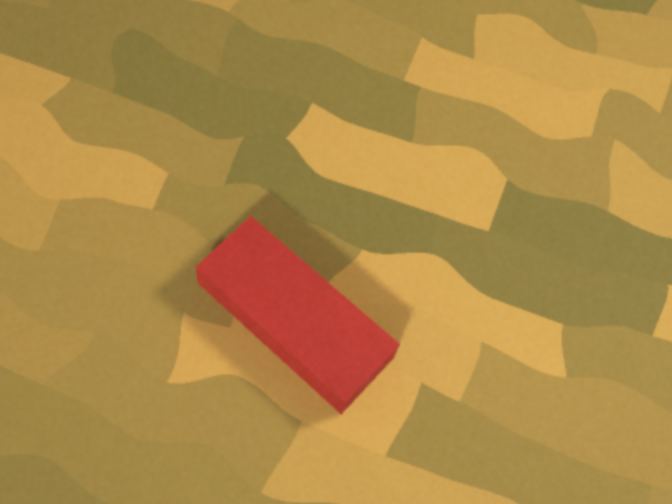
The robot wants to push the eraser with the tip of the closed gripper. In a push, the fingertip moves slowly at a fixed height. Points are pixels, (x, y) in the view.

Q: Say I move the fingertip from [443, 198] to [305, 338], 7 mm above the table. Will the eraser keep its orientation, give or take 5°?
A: No.
